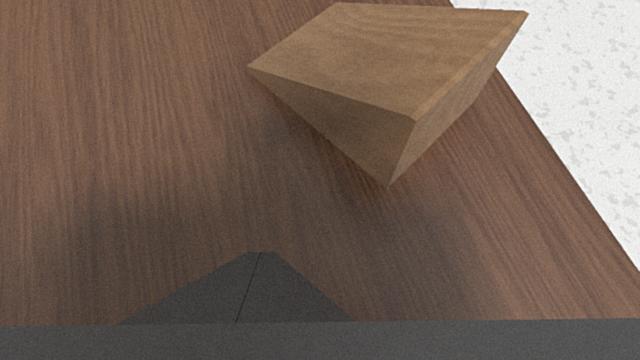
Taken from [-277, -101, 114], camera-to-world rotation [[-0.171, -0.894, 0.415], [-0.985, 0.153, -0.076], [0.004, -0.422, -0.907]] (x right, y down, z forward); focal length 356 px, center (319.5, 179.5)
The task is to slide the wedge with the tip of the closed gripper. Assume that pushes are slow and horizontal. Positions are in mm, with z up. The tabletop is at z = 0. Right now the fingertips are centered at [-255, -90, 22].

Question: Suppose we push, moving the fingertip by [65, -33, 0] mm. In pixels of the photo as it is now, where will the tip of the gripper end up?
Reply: [339, 55]

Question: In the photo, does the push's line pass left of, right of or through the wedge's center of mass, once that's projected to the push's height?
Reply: Left of it

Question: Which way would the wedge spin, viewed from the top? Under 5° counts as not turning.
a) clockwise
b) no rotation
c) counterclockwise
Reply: a
